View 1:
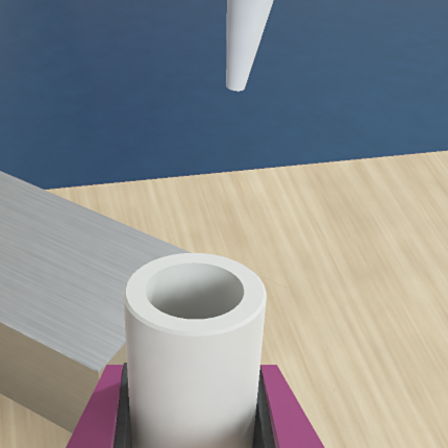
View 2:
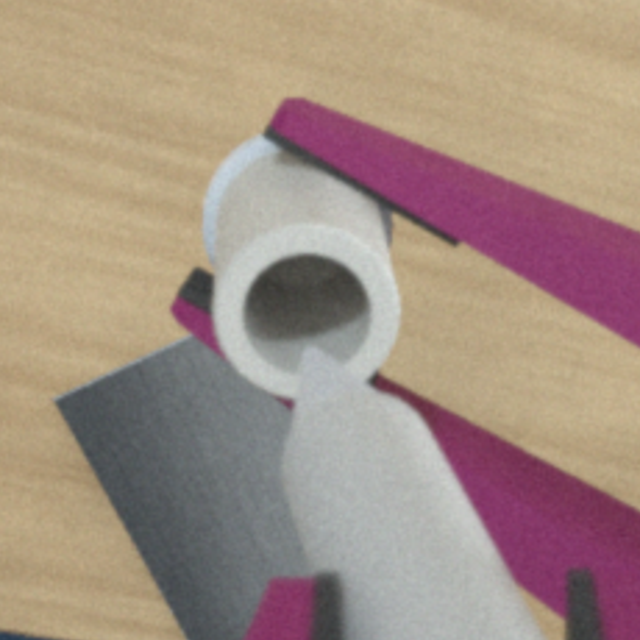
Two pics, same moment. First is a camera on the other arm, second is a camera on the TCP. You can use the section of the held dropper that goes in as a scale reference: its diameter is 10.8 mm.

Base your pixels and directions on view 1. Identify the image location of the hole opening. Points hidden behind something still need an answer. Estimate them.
(194, 289)
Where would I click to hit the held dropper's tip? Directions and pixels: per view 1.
(235, 87)
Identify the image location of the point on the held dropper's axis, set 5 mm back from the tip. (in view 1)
(242, 43)
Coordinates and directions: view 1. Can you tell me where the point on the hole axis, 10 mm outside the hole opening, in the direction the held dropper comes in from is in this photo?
(195, 225)
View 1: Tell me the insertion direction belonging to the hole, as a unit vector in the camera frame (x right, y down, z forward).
[0.00, 0.77, 0.64]
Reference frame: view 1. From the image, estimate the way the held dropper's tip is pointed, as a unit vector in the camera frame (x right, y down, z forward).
[-0.11, 0.74, 0.66]
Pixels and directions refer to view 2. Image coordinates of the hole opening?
(307, 315)
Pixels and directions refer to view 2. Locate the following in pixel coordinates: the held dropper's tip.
(311, 357)
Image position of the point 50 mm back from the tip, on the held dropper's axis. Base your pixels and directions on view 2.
(398, 556)
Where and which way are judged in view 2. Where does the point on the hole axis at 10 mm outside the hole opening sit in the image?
(310, 348)
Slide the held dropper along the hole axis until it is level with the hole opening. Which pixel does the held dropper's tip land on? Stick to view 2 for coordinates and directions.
(302, 267)
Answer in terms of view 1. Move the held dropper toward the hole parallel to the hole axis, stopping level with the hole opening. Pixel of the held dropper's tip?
(225, 277)
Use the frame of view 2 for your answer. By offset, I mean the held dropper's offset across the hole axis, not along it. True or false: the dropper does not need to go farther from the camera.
False
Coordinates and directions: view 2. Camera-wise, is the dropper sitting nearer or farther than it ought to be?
nearer
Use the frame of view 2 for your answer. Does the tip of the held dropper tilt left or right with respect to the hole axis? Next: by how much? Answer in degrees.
left, 5°
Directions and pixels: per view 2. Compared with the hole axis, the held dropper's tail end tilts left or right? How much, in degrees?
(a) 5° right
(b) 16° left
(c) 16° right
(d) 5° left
a
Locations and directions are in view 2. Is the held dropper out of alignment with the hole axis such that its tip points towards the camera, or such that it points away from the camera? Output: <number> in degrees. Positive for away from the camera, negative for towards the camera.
+4
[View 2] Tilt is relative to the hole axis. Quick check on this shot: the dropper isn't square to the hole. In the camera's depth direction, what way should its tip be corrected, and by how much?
Toward the camera, 4°
